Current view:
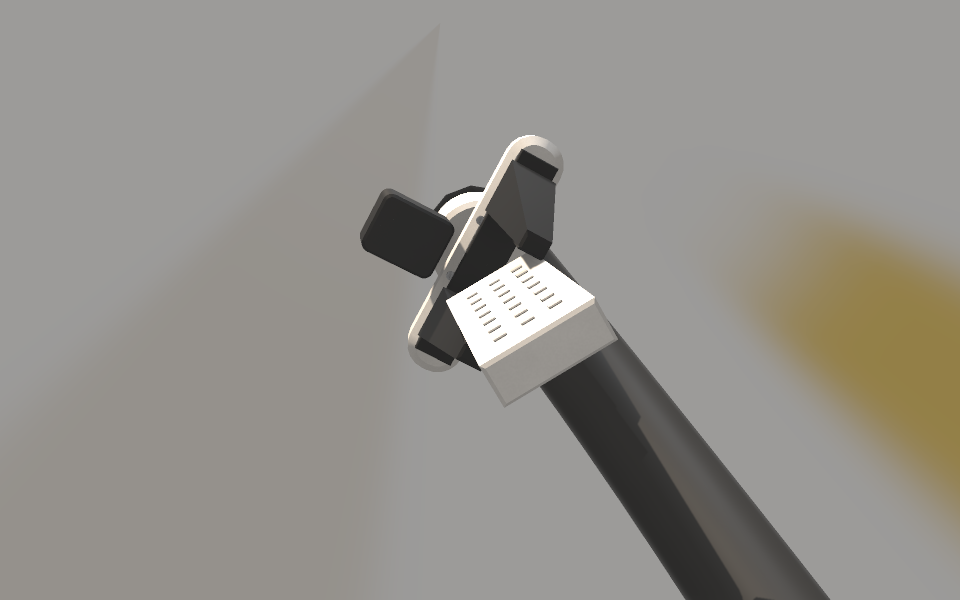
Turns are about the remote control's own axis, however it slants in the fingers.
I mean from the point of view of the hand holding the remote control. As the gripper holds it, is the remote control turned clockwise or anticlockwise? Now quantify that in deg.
32 degrees anticlockwise
